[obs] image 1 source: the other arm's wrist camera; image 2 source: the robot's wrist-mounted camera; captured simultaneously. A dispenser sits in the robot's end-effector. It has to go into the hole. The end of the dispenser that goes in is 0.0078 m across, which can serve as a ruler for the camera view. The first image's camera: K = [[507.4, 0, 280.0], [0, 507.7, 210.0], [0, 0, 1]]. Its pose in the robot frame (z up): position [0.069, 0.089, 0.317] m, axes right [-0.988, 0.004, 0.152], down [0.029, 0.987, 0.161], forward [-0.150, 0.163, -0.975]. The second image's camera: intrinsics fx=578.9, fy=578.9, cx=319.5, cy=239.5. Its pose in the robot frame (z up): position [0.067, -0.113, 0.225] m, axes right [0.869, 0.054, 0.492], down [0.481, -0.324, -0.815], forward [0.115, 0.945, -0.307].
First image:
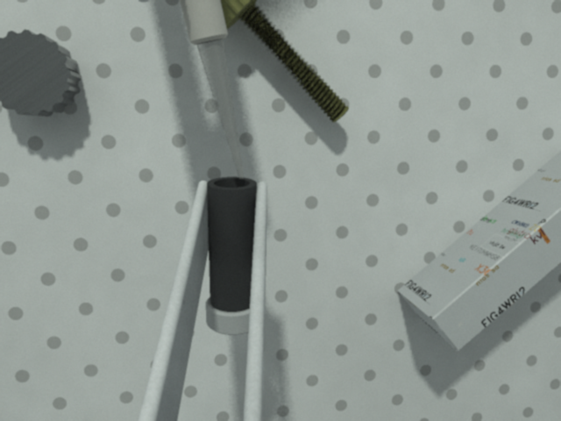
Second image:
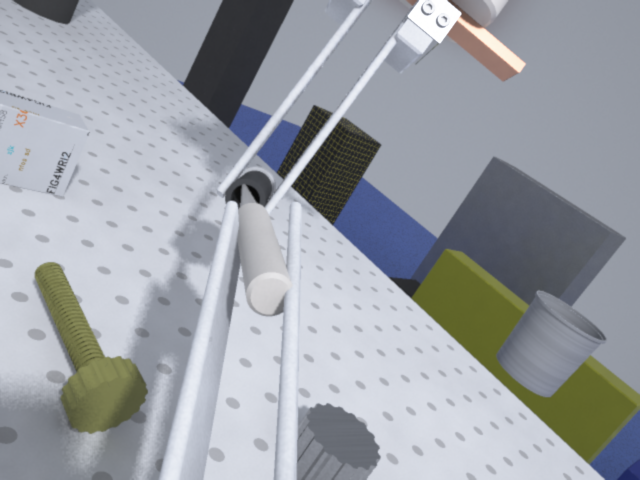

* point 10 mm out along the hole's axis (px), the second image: (242, 202)
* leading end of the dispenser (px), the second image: (243, 186)
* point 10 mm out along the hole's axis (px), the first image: (231, 152)
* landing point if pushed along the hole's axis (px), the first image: (241, 186)

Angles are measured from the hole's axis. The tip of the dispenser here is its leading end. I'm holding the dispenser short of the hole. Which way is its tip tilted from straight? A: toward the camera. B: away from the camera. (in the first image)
A
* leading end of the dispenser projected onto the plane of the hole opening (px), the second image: (244, 185)

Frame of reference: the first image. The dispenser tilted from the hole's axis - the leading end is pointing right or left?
right

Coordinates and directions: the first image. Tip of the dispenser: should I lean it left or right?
Left.
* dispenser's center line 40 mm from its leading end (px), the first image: (210, 46)
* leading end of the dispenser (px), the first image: (241, 178)
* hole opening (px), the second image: (245, 199)
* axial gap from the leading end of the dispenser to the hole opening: 2.8 mm

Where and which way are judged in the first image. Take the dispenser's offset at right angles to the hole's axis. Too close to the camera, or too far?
Too close.
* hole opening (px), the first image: (231, 182)
